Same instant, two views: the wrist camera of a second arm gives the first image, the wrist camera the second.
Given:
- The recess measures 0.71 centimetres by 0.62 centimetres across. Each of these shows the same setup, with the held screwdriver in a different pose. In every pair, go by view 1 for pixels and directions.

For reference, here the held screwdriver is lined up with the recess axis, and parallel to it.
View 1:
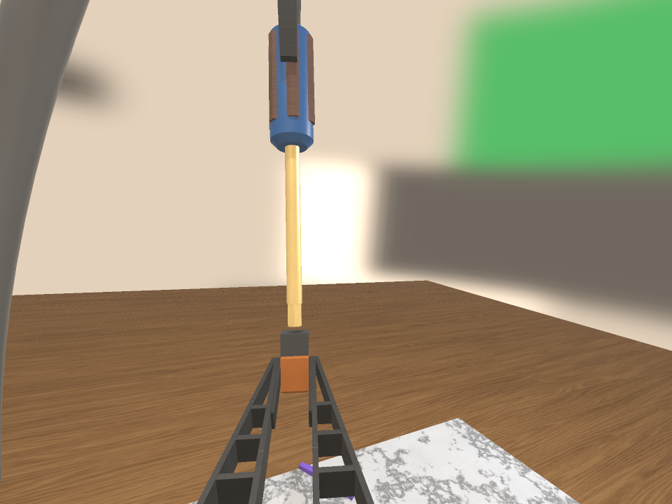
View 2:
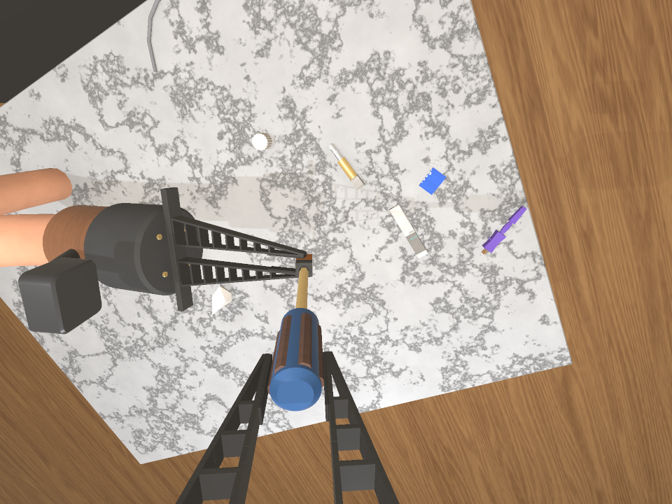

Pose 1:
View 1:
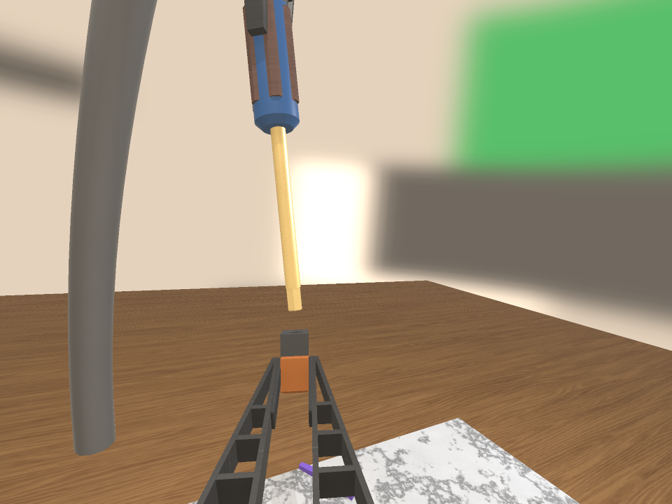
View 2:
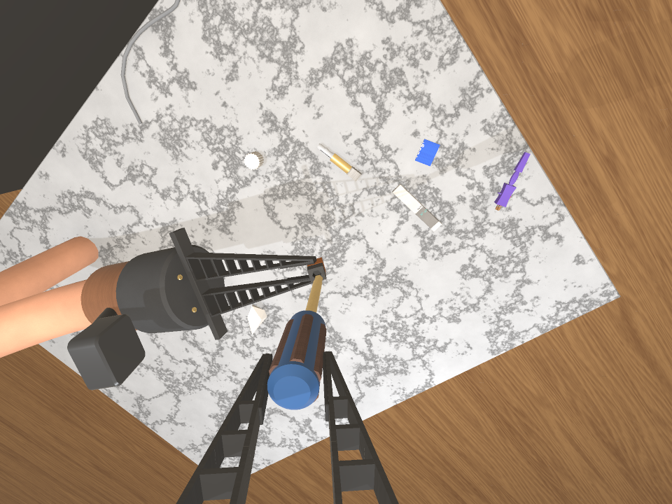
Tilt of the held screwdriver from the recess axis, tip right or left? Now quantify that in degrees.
5° right
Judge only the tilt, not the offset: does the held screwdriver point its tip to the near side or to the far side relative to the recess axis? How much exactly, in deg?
4° to the far side
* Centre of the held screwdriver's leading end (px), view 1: [295, 310]

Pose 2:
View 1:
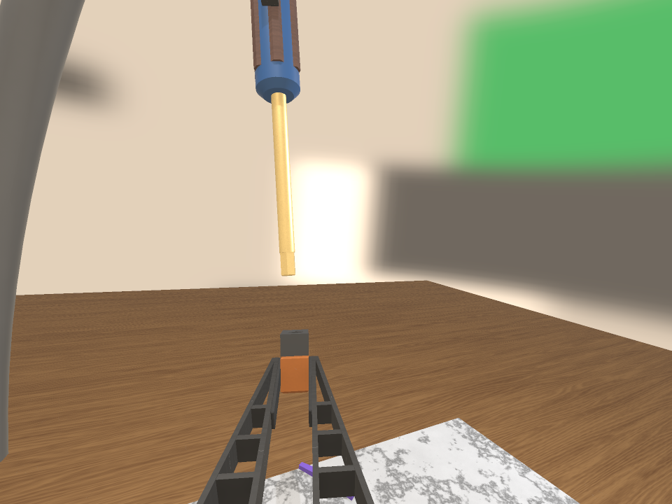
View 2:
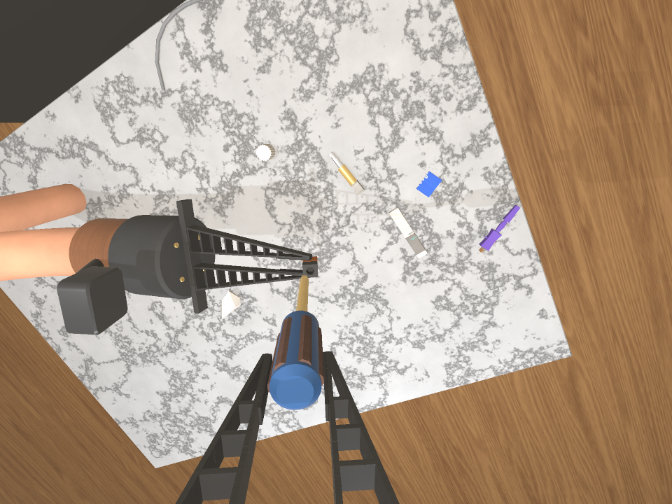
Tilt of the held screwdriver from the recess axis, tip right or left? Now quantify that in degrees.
2° right
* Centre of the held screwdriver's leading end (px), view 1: [288, 275]
